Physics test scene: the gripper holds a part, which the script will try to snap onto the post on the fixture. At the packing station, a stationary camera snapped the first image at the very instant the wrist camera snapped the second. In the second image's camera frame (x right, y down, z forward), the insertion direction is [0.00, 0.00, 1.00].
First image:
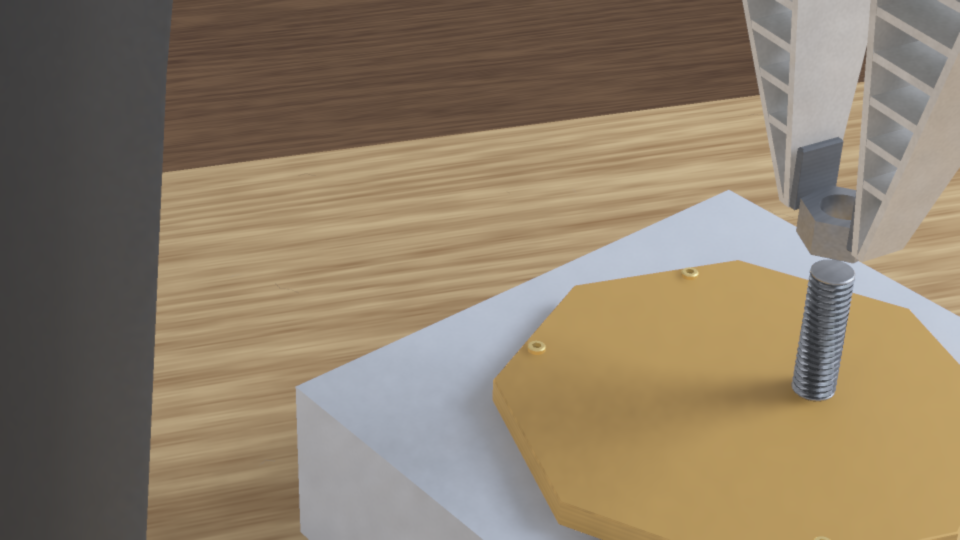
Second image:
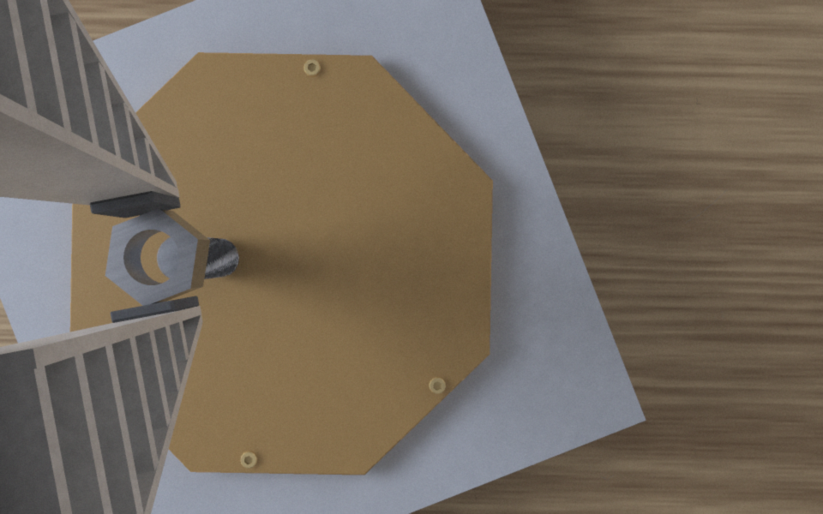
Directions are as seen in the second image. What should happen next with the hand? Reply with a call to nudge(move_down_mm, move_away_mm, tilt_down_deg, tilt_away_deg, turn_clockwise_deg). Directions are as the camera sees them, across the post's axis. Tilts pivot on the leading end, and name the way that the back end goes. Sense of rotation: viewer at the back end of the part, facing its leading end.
nudge(0.1, 0.0, 0, 0, 0)
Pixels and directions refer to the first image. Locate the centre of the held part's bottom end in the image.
[838, 241]
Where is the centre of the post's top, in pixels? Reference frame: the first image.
[833, 270]
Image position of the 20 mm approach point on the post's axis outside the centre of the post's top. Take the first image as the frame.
[846, 190]
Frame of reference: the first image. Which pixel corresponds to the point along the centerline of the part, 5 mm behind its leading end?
[841, 221]
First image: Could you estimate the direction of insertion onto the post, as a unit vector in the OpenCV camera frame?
[-0.03, 0.84, 0.55]
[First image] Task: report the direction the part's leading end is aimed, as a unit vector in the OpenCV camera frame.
[-0.03, 0.84, 0.55]
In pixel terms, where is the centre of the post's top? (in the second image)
[179, 258]
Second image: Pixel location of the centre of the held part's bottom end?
[166, 257]
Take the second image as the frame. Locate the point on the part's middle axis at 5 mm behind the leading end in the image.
[158, 257]
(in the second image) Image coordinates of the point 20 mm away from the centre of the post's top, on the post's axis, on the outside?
[143, 258]
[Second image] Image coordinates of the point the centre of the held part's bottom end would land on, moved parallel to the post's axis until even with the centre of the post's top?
[179, 257]
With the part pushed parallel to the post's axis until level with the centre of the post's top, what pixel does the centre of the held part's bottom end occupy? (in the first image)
[833, 271]
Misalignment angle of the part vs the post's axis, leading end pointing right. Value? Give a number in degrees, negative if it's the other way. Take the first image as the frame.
0
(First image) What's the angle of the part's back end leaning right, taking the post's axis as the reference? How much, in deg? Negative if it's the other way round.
0
